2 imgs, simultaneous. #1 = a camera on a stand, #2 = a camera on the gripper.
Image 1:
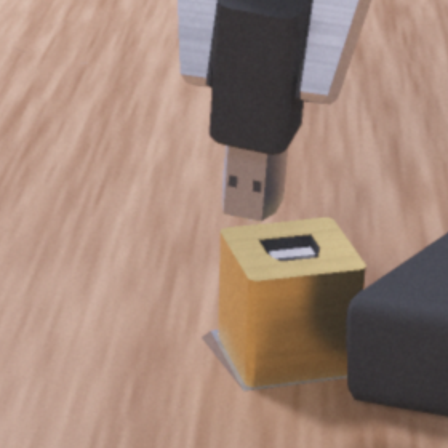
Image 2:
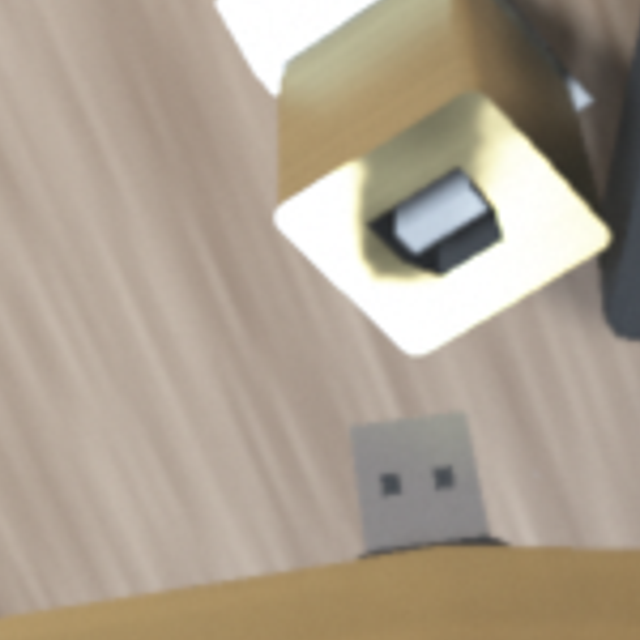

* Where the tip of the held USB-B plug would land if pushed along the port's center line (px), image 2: (401, 343)
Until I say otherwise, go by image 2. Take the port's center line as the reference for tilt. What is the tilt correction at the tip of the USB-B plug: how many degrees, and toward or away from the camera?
4° away from the camera
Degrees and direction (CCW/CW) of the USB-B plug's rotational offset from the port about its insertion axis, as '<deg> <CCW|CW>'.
32 CW
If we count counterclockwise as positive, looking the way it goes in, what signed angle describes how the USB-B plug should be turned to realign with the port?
32°
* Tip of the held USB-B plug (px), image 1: (249, 206)
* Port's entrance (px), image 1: (292, 248)
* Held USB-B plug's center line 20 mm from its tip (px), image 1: (259, 80)
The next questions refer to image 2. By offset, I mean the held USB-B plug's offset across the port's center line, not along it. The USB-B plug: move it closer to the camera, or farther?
Closer
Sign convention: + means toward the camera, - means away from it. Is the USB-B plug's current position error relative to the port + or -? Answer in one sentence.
The error is -.
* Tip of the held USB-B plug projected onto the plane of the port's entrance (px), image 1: (247, 275)
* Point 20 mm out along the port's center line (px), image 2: (467, 429)
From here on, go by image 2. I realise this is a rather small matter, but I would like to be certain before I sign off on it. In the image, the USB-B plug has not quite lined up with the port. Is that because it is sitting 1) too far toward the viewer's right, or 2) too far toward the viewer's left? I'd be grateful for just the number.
2
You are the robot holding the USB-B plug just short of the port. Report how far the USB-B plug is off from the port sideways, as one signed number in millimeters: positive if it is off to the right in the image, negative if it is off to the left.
-3.9 mm
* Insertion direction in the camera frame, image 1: [-0.04, 0.85, 0.53]
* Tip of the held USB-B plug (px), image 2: (410, 451)
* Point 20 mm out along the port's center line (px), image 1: (297, 123)
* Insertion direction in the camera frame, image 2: [0.01, -0.52, 0.86]
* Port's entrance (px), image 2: (442, 227)
